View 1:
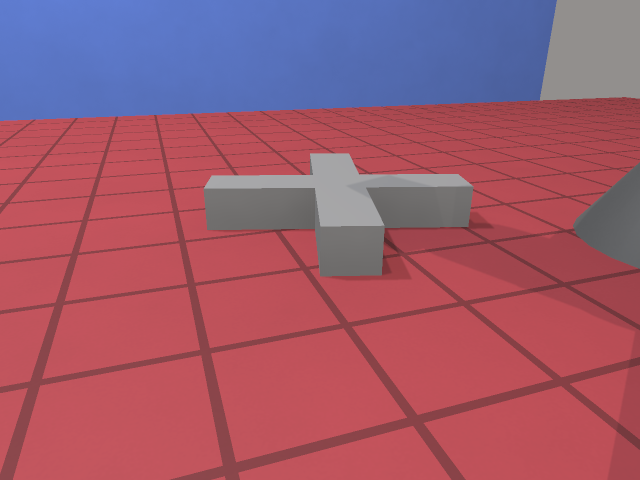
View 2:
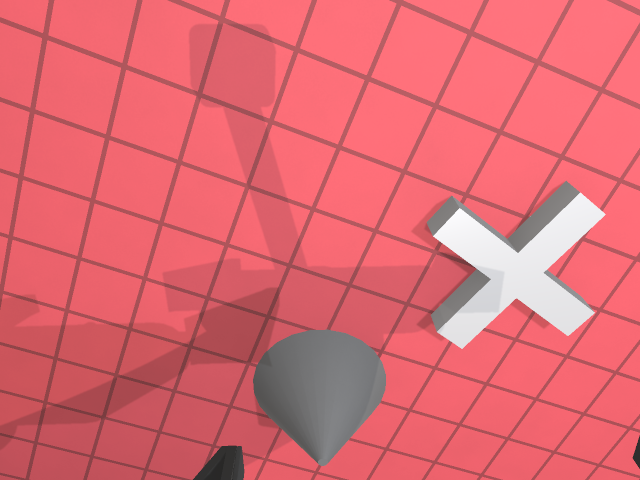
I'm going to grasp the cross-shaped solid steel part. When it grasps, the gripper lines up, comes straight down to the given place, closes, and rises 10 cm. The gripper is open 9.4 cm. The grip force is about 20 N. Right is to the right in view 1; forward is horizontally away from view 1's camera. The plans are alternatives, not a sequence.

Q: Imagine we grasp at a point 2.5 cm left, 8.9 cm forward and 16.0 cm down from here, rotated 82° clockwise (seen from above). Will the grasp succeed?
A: Yes

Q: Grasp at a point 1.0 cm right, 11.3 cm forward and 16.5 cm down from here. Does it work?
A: No.

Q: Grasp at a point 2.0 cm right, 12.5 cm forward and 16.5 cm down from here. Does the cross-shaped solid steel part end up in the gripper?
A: No.

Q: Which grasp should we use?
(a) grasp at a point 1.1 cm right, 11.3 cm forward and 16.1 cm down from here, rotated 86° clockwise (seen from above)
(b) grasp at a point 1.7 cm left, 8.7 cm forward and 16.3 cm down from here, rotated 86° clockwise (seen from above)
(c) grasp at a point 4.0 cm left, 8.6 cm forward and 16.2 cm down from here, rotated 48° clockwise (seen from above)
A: (b)

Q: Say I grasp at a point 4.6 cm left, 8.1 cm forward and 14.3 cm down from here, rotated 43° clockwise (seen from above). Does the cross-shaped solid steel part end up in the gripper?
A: No.

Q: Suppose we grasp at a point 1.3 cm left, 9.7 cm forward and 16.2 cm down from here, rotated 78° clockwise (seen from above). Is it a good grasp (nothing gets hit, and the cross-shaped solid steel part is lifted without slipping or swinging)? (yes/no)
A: yes

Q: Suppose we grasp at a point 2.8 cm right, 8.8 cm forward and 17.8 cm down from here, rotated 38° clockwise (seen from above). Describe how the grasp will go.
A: A finger hits the table on the way in.
